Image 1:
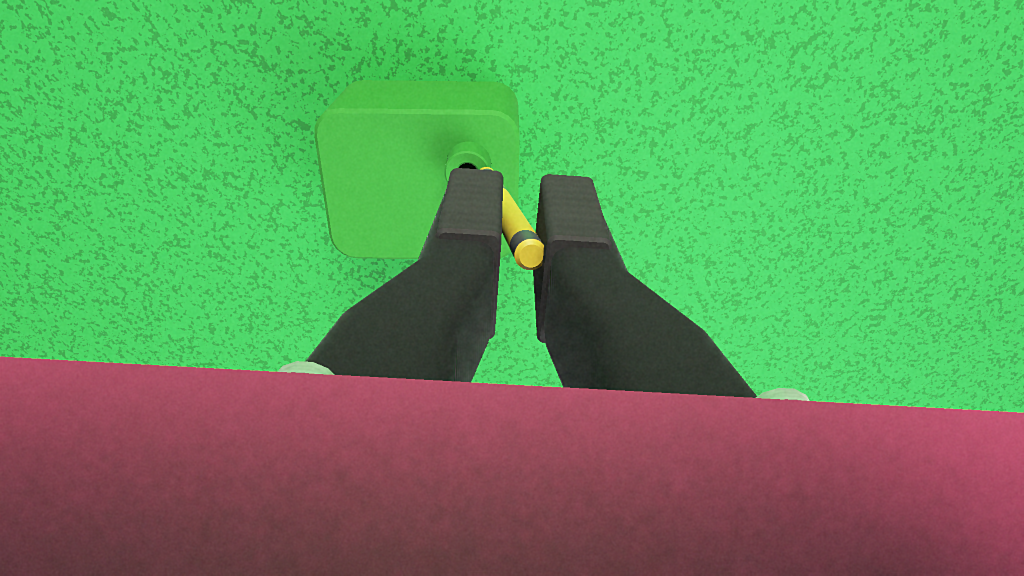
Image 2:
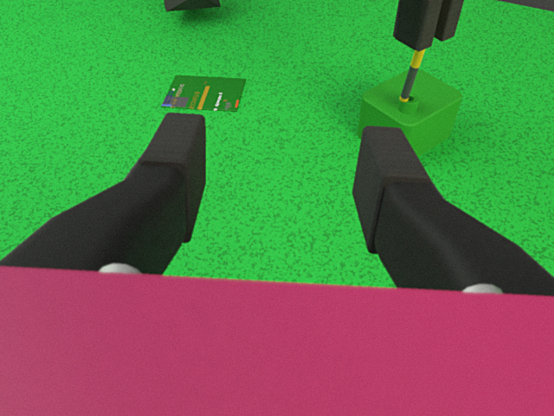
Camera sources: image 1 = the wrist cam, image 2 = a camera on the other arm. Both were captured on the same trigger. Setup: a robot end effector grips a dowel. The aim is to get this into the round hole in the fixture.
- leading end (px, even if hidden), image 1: (485, 176)
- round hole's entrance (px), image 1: (467, 173)
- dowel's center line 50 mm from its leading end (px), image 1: (514, 226)
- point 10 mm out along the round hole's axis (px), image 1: (464, 189)
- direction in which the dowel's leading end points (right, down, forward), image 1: [-0.14, -0.34, 0.93]
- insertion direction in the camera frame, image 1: [0.00, -0.51, 0.86]
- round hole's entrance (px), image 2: (409, 97)
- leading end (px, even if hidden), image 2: (403, 99)
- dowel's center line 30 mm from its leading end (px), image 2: (416, 60)
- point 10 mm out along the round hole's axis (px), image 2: (412, 82)
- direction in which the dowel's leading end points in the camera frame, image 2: [0.01, 0.48, 0.88]
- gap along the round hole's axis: 0.06 cm
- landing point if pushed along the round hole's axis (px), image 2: (403, 100)
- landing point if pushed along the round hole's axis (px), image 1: (485, 175)
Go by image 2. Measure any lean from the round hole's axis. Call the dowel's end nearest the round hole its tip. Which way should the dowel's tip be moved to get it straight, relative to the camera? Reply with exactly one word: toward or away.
toward
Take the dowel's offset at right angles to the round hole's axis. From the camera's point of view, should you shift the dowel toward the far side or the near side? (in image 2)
The far side
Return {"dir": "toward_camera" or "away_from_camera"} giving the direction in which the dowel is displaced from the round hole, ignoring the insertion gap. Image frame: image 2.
{"dir": "toward_camera"}
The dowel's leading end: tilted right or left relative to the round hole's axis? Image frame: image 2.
left
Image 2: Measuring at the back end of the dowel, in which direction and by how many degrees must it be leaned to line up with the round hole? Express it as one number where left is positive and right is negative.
+5°
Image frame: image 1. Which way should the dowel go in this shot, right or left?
It should go left.
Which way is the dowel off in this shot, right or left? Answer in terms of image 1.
It's off to the right.
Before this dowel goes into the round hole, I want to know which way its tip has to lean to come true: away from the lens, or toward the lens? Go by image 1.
Toward the lens
